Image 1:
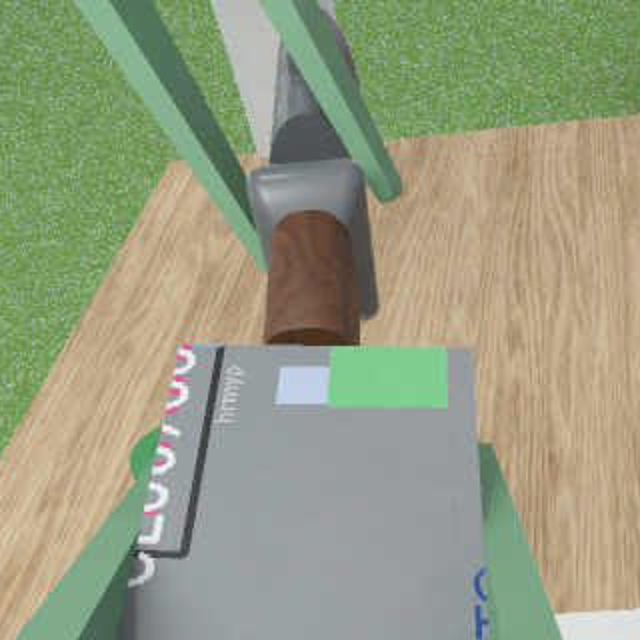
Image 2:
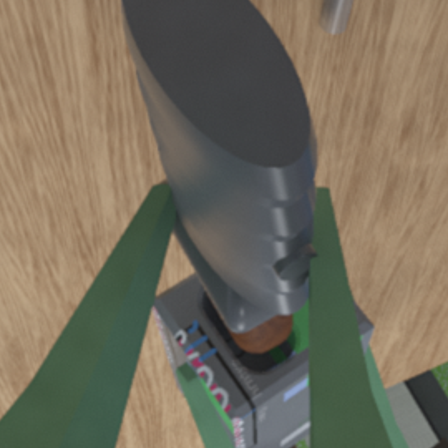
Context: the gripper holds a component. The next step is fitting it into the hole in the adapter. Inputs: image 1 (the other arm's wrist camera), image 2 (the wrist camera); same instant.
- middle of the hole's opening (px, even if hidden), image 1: (308, 423)
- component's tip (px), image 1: (313, 383)
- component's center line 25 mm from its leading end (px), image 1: (316, 281)
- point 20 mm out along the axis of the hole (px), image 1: (316, 334)
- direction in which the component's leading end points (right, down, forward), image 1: [0.04, 0.78, -0.62]
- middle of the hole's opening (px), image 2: (248, 318)
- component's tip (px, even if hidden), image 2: (247, 302)
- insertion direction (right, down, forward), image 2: [-0.03, 0.46, 0.89]
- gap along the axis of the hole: 9.0 mm
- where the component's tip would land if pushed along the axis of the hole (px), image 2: (247, 316)
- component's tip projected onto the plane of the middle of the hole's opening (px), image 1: (309, 426)

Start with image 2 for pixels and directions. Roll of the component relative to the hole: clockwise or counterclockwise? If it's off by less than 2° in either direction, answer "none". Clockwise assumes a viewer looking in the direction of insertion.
clockwise

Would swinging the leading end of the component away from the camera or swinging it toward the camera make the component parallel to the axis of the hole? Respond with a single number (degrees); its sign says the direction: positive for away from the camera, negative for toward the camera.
-1.3

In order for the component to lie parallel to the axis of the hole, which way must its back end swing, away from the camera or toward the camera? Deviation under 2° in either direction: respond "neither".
neither

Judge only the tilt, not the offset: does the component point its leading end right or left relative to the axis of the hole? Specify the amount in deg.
right, 2.1°

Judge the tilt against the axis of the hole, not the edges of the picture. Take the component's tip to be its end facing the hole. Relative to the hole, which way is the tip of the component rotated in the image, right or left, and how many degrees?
Right, 2.1 degrees

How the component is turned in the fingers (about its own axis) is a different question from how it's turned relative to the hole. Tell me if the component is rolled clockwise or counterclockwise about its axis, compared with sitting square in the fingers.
counterclockwise
